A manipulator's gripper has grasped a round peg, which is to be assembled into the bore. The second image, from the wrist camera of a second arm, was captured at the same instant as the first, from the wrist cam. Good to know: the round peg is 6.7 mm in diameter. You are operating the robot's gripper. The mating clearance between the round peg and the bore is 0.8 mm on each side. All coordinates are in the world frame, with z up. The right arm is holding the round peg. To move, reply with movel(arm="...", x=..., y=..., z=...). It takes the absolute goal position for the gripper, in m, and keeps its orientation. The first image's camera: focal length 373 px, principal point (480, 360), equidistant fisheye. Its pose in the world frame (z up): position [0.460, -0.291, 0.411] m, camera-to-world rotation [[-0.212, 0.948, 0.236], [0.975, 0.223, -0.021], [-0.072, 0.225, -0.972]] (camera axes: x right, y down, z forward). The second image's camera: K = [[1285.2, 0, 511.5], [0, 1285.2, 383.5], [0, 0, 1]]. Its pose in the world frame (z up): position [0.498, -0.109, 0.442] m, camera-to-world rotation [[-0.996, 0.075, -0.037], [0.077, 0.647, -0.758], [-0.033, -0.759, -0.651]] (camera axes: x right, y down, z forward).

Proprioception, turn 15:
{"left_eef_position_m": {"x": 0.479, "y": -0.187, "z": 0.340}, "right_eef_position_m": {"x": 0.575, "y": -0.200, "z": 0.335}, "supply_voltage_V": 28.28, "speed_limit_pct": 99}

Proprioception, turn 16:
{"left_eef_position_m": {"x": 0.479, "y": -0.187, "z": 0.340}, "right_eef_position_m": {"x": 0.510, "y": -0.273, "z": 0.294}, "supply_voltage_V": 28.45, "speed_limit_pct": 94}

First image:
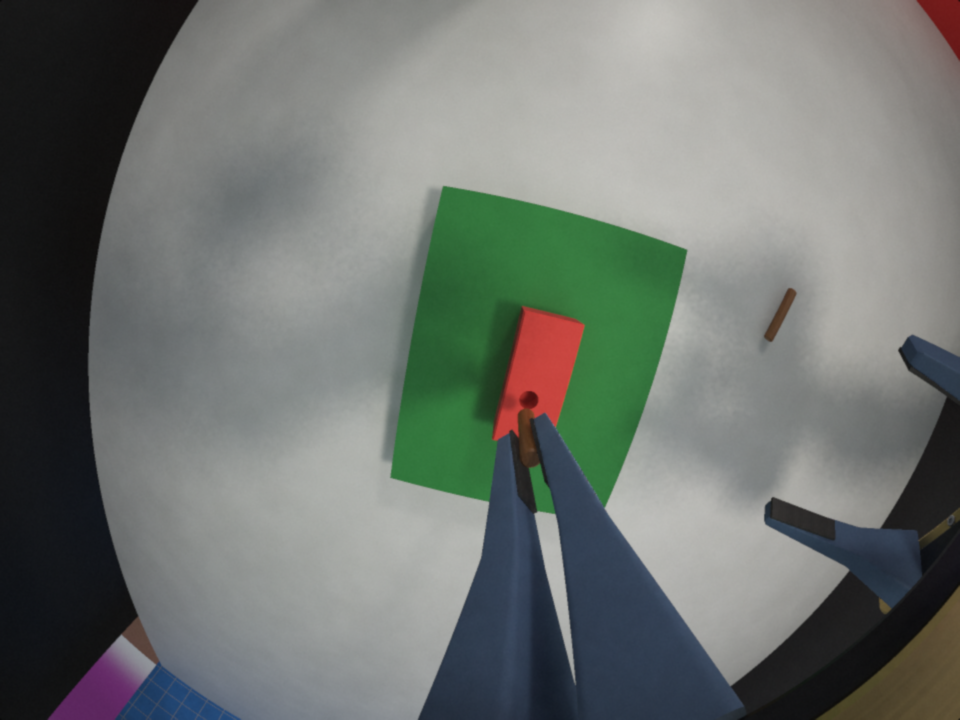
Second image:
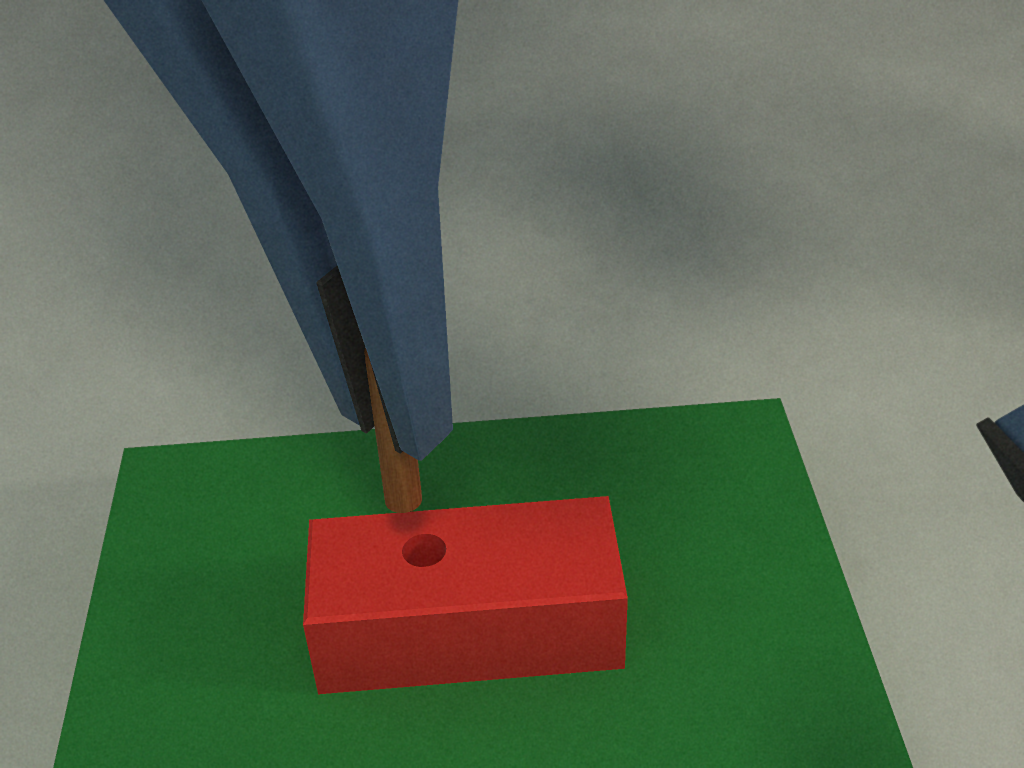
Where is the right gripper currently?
{"x": 0.510, "y": -0.273, "z": 0.294}
